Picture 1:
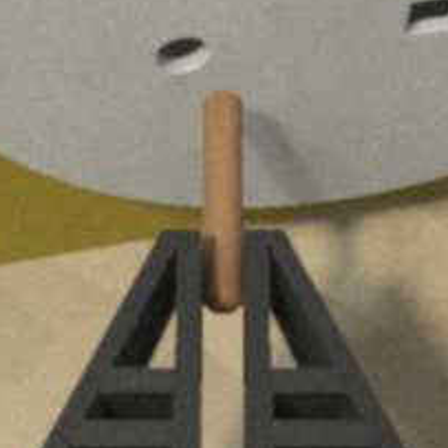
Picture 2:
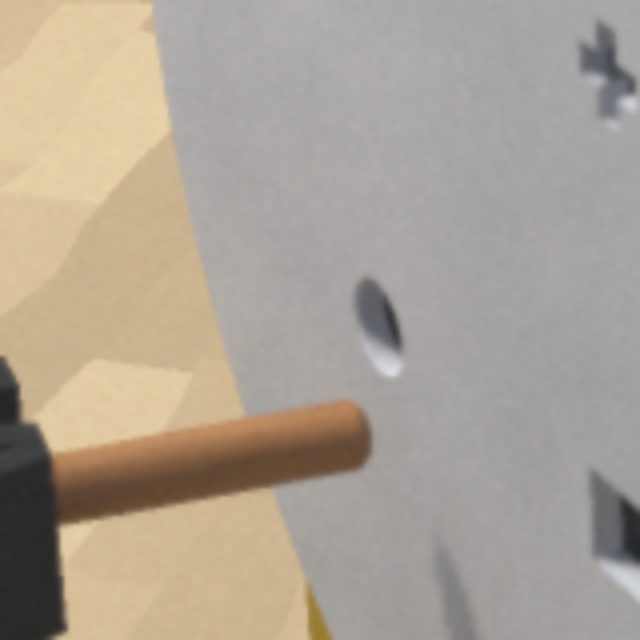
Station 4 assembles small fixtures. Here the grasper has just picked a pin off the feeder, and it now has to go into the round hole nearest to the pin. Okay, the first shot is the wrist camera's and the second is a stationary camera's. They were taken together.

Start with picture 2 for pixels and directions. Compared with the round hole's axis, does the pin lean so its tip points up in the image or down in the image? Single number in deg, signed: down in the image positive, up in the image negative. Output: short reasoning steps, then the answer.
Tip at (365, 432)
10 mm back along its center line: (207, 462)
If it were straight, that would be at (218, 478)
The difference has a component of 19.2 px up in the image
At about 16.58 px/mm, that's 19.2 / 16.58 = 1.2 mm
Its rear end leans asin(1.2 / 10) = 7° that way, so its tip points down in the image
Final answer: 7
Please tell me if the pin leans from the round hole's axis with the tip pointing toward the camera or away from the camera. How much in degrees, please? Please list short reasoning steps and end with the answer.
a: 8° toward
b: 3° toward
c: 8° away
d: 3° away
If it were straight, the pin would be seen about 68° from end-on
It's seen about 76° from end-on
Its rear end leans 76 - 68 = 8° away from the camera, so its tip points toward the camera
Final answer: a
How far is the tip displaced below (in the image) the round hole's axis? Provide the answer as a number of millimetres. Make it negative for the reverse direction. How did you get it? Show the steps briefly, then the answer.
Tip at (365, 432), round hole at (378, 326)
Gap along the axis ≈ 3.2 mm
Pushed straight in, it lands at (412, 417)
Its miss has a component of 97.0 px down in the image
Scale that way ≈ 16.3 px/mm
Offset = 97.0 / 16.3 = 6.0 mm
Final answer: 6.0
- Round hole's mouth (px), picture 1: (182, 55)
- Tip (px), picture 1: (222, 97)
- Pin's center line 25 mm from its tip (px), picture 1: (222, 294)
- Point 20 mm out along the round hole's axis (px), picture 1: (216, 210)
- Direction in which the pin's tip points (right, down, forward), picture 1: [0.00, -0.90, 0.43]
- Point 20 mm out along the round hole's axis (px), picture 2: (83, 416)
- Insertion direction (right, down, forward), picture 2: [0.88, -0.28, 0.38]
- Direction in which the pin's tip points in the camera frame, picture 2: [0.96, -0.18, 0.23]
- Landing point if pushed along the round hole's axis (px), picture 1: (217, 74)
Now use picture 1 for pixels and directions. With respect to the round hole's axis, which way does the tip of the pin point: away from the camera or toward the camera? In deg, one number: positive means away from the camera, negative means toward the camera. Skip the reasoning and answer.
2
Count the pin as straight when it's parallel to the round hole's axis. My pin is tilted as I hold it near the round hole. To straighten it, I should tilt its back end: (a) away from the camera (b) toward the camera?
a
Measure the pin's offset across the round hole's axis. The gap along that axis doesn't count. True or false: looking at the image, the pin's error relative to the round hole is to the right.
True
